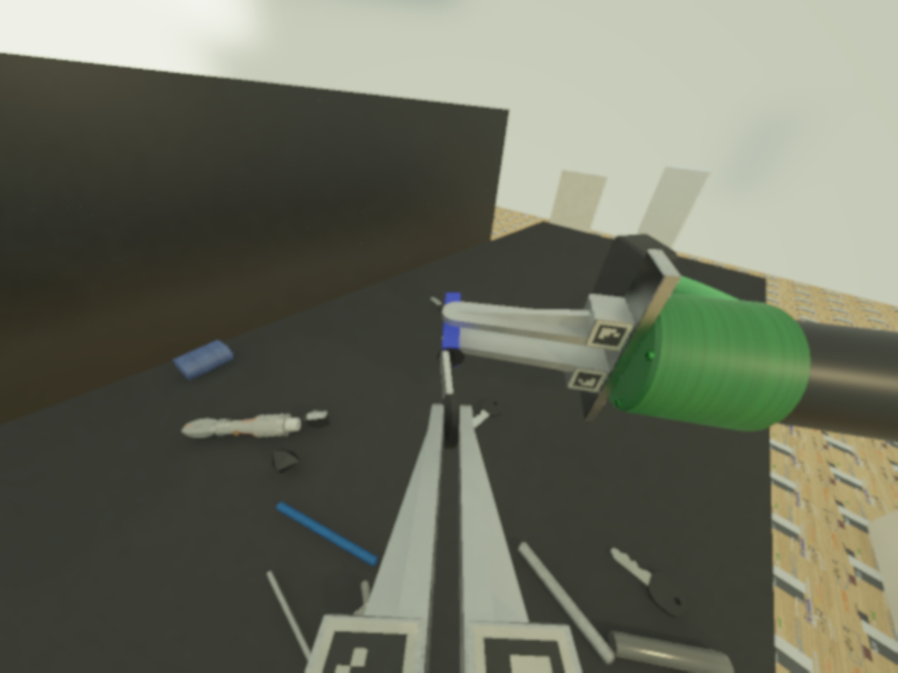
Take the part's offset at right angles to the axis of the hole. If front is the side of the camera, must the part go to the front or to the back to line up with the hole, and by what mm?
To the back, 6.5 mm.
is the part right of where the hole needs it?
no
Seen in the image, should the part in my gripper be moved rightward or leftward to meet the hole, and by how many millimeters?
Rightward, 3.9 mm
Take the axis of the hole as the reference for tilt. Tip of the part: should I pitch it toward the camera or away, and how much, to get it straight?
Away, 9°
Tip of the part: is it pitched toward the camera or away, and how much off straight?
Toward, 9°
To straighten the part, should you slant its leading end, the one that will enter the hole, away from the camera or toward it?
away
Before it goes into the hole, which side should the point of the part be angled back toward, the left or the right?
It should be angled back toward the right.
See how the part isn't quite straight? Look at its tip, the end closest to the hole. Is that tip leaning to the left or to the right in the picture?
Left
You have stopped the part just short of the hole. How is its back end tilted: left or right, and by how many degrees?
Right, 7°
